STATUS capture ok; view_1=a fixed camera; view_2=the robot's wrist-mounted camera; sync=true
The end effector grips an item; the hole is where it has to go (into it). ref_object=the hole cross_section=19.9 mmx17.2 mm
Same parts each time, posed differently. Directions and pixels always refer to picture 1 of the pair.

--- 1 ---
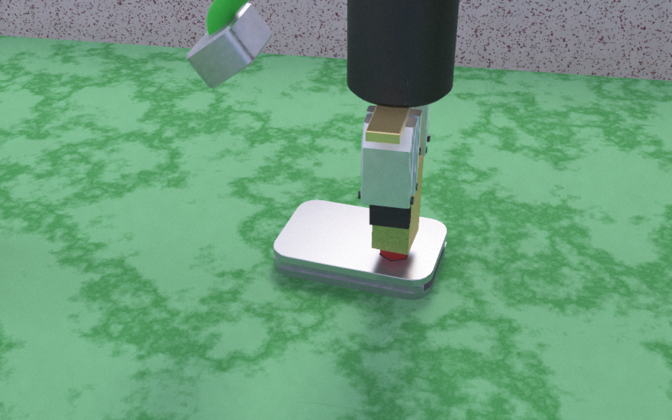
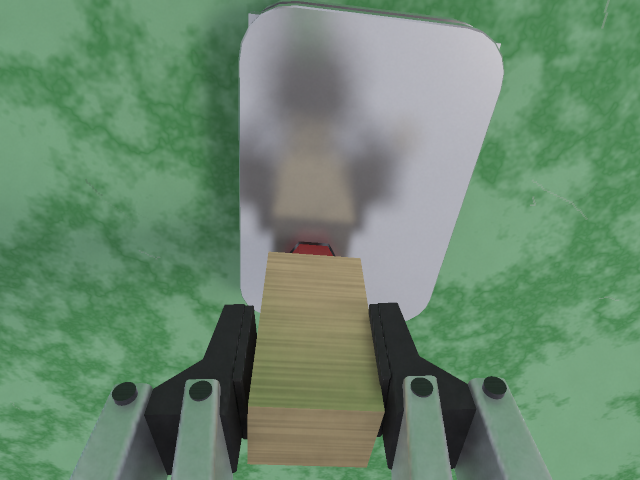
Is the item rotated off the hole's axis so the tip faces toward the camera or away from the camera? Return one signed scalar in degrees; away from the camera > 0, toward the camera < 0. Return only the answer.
0
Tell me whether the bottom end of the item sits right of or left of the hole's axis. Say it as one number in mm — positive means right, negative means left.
0.1
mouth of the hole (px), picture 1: x=394, y=252
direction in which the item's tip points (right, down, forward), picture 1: [0.00, 0.84, 0.54]

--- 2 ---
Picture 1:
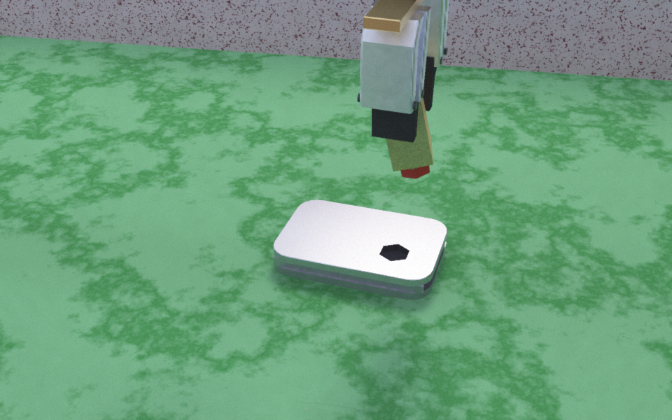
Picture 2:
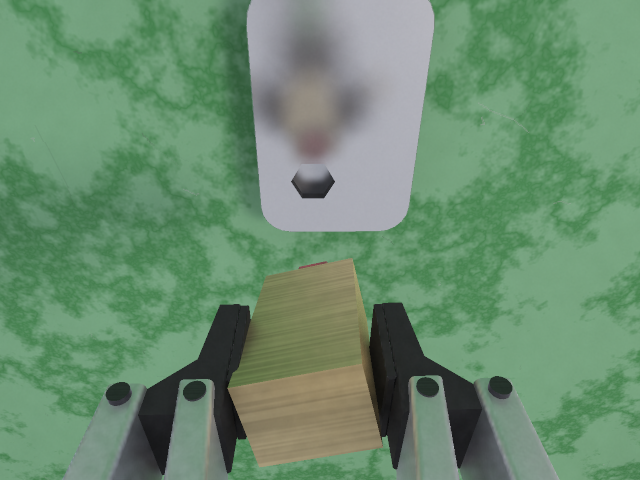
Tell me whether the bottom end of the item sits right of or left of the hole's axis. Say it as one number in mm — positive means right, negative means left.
10.3
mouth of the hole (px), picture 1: x=394, y=252
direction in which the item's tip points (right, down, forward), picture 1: [0.23, 0.83, 0.51]
